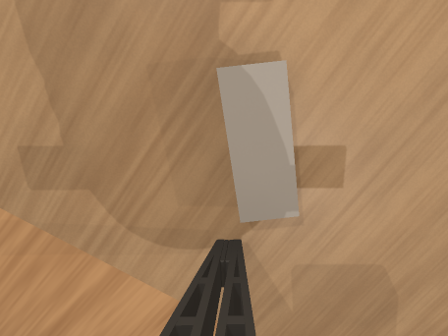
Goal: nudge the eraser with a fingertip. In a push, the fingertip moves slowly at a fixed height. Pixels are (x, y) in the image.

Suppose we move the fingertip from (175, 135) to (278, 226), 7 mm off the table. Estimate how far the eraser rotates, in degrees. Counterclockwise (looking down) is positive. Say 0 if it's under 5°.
26
